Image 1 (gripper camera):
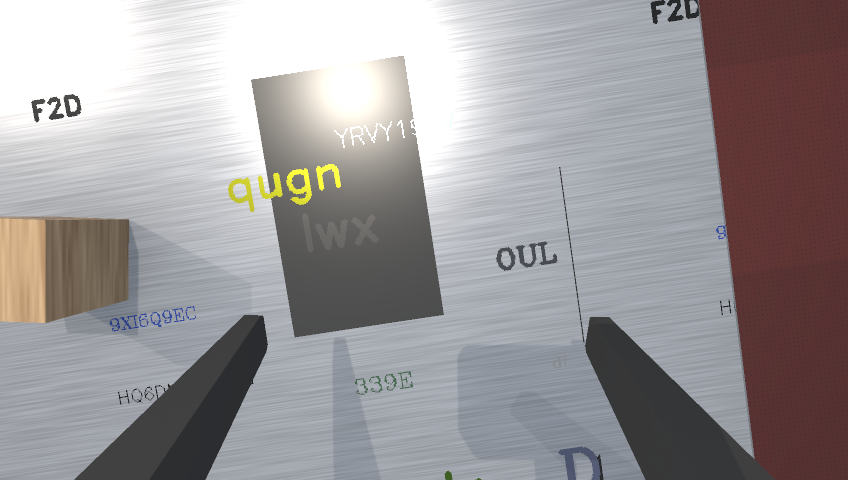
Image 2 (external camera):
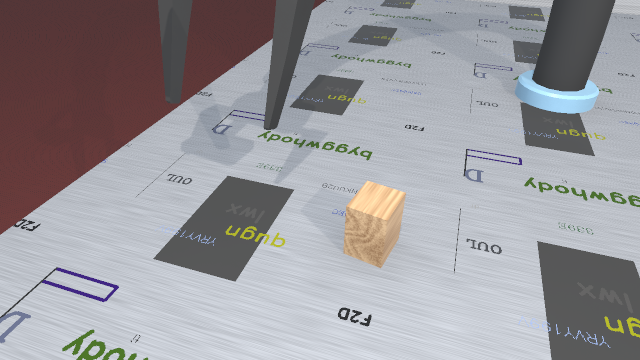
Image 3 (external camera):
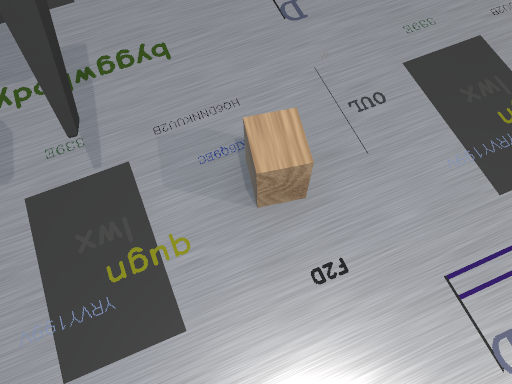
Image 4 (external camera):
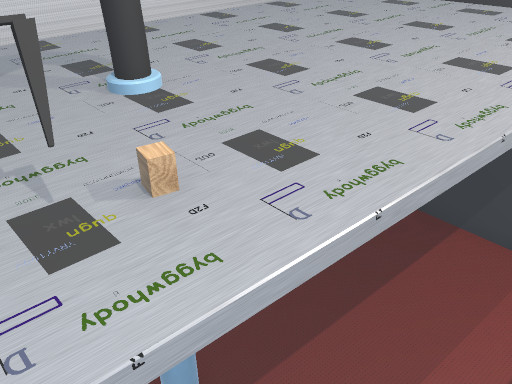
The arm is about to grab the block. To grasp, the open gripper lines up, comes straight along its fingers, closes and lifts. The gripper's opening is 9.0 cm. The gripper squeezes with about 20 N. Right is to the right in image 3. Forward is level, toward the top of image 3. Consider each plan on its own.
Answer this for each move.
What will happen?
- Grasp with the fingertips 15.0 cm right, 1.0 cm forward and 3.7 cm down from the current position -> It's held firmly, and lifts cleanly.
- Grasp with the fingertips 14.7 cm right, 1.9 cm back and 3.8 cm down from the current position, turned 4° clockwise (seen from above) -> The fingers miss it, and close on air.
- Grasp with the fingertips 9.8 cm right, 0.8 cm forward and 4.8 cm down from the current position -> A finger hits the block on the way in.
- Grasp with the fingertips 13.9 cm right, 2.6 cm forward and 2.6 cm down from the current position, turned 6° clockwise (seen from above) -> It's held firmly, and lifts cleanly.
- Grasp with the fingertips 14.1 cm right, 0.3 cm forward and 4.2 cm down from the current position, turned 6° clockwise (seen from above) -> It's held firmly, and lifts cleanly.
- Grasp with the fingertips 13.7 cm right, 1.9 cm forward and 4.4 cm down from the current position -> It's held firmly, and lifts cleanly.
